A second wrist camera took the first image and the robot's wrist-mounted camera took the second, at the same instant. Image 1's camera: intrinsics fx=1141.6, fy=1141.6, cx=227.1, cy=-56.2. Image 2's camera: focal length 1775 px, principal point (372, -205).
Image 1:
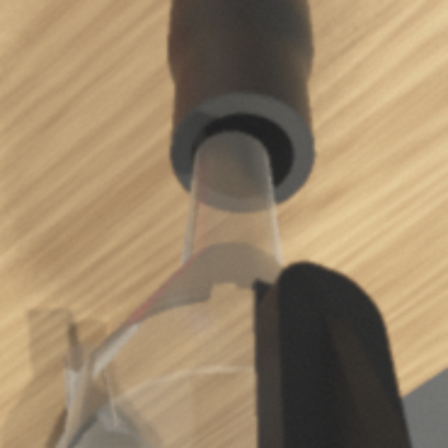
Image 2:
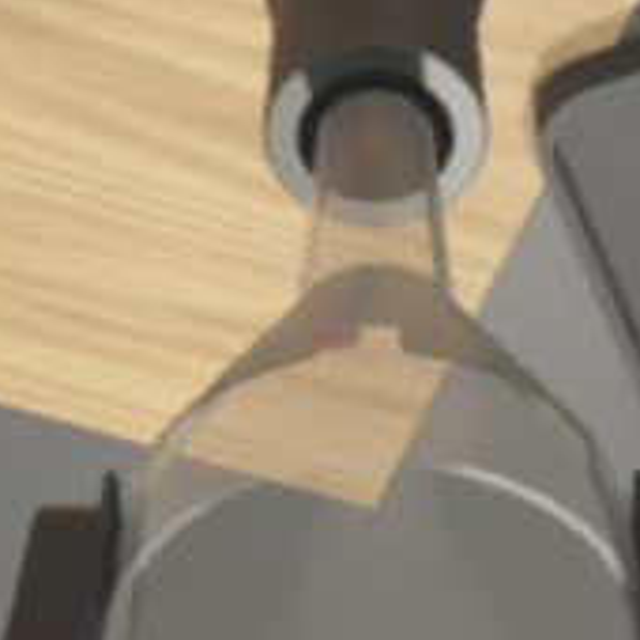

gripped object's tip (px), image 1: (231, 162)
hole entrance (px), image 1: (242, 156)
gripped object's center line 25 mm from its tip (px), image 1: (231, 275)
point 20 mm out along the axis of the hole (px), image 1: (244, 241)
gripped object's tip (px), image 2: (375, 139)
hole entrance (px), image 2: (375, 138)
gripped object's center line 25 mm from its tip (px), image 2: (376, 315)
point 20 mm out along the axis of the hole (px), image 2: (375, 272)
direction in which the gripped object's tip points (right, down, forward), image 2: [0.00, -0.43, 0.90]
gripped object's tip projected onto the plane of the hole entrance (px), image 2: (375, 122)
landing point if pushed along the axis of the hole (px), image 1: (231, 151)

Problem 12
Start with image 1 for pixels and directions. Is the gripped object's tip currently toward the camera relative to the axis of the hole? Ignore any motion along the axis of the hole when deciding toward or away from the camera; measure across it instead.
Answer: yes

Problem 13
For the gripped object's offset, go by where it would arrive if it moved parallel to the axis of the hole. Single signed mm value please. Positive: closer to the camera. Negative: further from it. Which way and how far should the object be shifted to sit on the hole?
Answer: -0.9
